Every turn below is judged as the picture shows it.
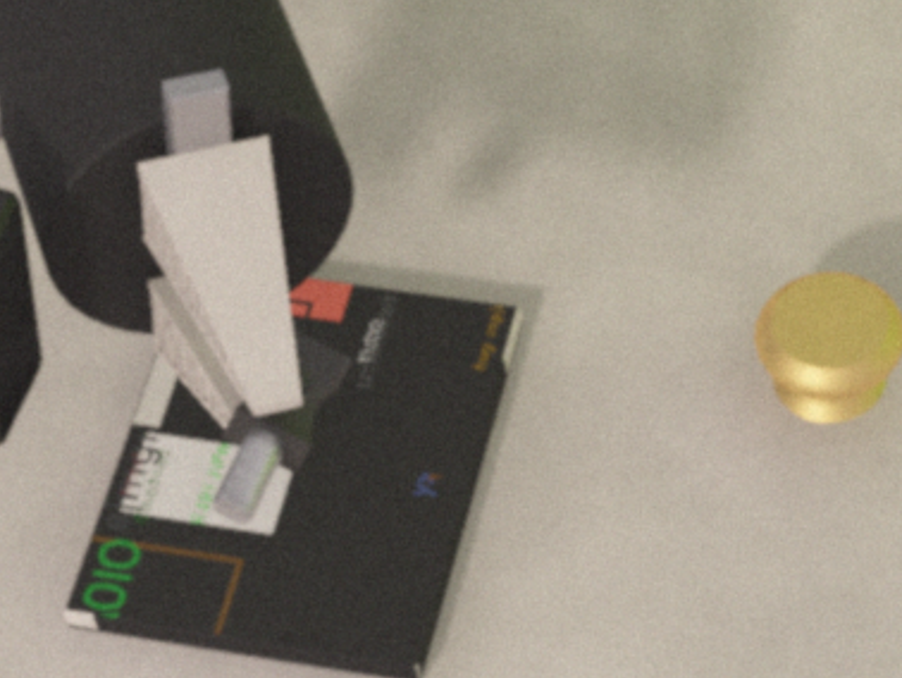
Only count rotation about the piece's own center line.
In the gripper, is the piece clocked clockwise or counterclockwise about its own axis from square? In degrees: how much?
18° clockwise
